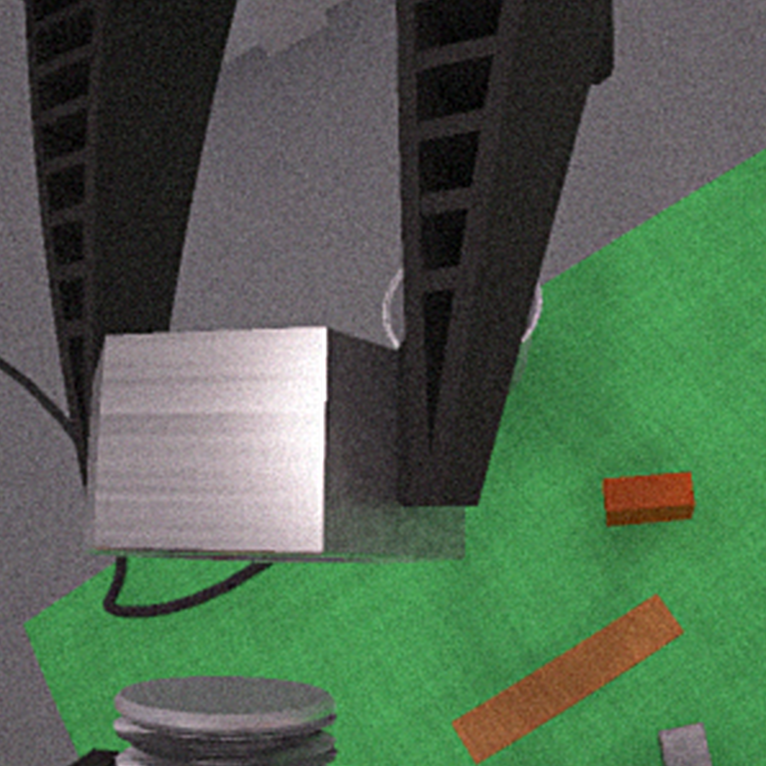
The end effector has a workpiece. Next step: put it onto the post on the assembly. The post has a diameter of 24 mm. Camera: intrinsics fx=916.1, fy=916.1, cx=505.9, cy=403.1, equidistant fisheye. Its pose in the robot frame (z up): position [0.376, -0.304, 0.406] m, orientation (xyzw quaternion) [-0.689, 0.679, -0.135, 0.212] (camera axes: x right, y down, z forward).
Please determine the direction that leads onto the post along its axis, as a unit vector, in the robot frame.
[-0.94, 0.00, -0.35]

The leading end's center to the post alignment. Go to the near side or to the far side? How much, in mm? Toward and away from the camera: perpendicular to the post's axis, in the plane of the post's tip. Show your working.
Leading end at (263, 559), post at (224, 693)
Gap along the axis ≈ 13.8 mm
Pushed straight on, it lands at (263, 683)
Its miss has a component of 10.1 px to the far side
Scale that way ≈ 1.64 px/mm
Offset = 10.1 / 1.64 = 6.2 mm
So: 6.2 mm to the near side

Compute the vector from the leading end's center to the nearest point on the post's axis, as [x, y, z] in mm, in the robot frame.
[-2.6, 1.5, 6.9]

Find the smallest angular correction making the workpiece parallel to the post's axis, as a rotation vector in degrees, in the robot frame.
[0, -3, -1]

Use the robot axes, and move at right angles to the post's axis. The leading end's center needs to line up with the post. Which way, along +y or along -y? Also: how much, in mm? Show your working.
Move right ≈ -4.2 mm, along [0.14, -0.92, -0.36]
Move to the far side ≈ -6.2 mm, along [0.33, 0.38, -0.86]
y: -4.2 × -0.92 + -6.2 × 0.38 = 1.5 mm
So: 1.5 mm +y

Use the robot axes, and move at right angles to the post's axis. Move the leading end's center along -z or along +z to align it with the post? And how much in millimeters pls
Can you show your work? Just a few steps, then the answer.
Move right ≈ -4.2 mm, along [0.14, -0.92, -0.36]
Move to the far side ≈ -6.2 mm, along [0.33, 0.38, -0.86]
z: -4.2 × -0.36 + -6.2 × -0.86 = 6.8 mm
So: 6.8 mm +z

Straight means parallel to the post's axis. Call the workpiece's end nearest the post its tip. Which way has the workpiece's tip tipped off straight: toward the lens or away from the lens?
Toward the lens, by 3°.

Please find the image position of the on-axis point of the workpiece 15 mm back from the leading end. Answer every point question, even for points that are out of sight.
(266, 423)

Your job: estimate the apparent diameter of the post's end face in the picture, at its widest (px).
208

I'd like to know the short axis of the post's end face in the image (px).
38

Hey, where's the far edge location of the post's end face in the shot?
(226, 676)

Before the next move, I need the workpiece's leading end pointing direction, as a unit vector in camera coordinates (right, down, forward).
[0.01, 0.98, -0.19]

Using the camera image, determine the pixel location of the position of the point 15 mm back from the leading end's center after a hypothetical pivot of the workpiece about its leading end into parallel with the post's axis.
(265, 422)
